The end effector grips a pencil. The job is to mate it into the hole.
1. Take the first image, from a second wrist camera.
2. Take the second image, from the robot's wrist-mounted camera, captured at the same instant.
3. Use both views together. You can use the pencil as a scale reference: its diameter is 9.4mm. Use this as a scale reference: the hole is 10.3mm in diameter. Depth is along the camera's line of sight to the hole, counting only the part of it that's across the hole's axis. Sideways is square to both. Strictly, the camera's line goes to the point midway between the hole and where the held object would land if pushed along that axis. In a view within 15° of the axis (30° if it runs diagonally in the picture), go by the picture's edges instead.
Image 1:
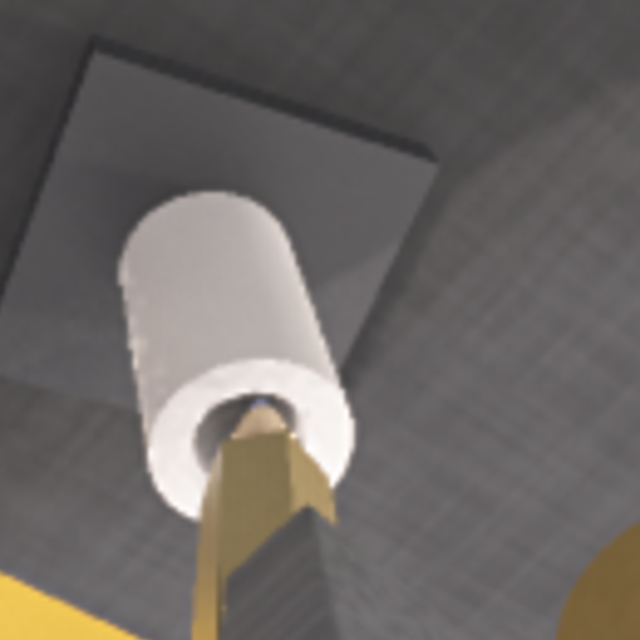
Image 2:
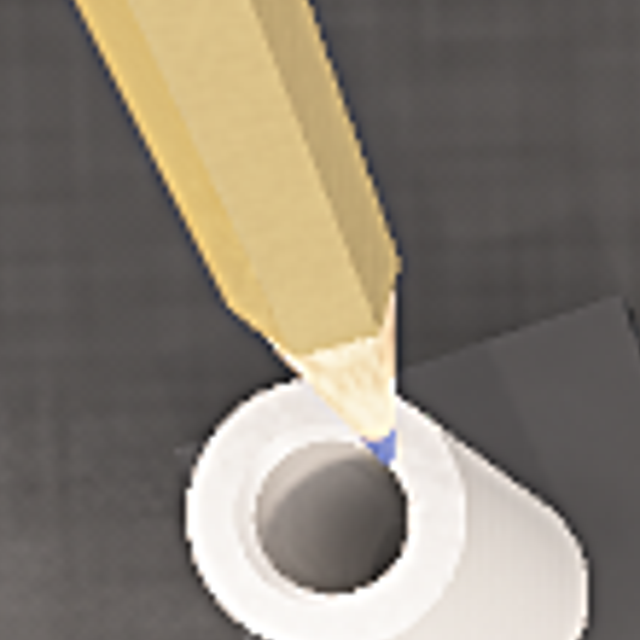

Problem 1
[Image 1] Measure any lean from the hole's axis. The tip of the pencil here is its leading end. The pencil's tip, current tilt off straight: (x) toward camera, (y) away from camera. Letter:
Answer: y

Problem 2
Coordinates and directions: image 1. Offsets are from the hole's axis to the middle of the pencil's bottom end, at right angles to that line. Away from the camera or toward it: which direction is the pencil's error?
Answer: Toward the camera.

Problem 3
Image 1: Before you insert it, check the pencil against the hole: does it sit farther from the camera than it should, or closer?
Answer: Closer

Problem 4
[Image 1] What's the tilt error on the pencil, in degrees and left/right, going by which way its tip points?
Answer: 4° right

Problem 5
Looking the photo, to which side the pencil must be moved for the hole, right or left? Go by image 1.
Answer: Left
